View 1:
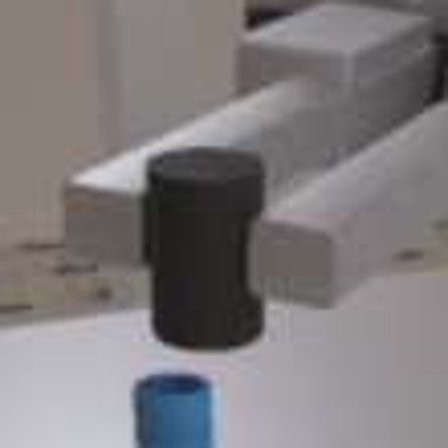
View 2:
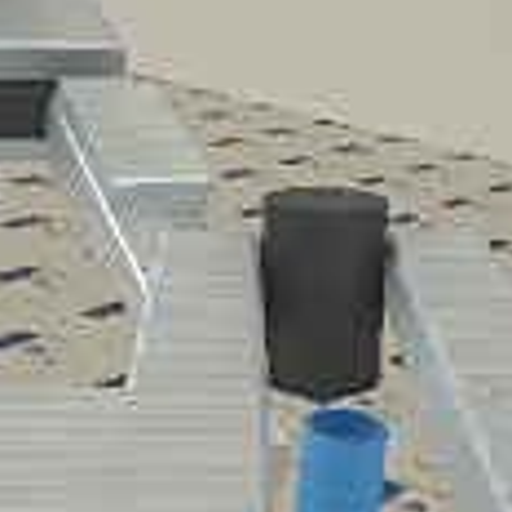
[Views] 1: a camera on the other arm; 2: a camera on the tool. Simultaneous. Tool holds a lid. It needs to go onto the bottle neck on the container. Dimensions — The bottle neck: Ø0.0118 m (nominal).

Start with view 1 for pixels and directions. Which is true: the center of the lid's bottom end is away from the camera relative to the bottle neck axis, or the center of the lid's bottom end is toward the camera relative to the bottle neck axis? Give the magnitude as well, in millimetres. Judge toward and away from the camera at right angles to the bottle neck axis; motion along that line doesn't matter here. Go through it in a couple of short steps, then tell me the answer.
View 1: bottom at (208, 331), bottle neck at (171, 384)
View 2: bottom at (319, 379), bottle neck at (345, 424)
Let g be the gap along the axis, d the offset away from view 1's camera, and s the offset to the right in view 1
s ≈ 5.7 mm
In view 1 it looks 7.5 mm out along the axis: 0.95 g + 0.32 d = 7.5
In view 2 it looks 5.4 mm out along the axis: 0.92 g - 0.33 d - 0.23 s = 5.4
Solving: g = 7.6 mm, d = 0.9 mm
So: 0.9 mm away
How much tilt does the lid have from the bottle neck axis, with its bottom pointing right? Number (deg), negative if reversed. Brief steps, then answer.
Bottom at (208, 331)
20 mm back along its center line: (205, 195)
If it were straight, that would be at (202, 192)
The difference has a component of 2.6 px right
At about 7.18 px/mm, that's 2.6 / 7.18 = 0.4 mm
Its top leans asin(0.4 / 20) = 1° that way, so its bottom points left
So: -1
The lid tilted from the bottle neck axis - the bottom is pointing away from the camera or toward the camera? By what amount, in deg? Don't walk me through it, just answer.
5° away
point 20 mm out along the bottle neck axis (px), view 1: (164, 249)
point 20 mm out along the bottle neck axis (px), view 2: (361, 285)
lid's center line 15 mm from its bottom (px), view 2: (323, 269)
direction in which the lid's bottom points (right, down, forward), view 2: [-0.02, 0.98, 0.19]
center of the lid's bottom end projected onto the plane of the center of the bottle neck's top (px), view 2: (313, 432)
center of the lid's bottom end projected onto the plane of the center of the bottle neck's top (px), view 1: (209, 381)
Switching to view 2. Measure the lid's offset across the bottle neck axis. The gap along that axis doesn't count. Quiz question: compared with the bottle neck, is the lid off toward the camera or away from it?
Toward it
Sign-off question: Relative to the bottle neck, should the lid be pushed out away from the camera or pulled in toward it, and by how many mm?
Out away from the camera, 3.9 mm
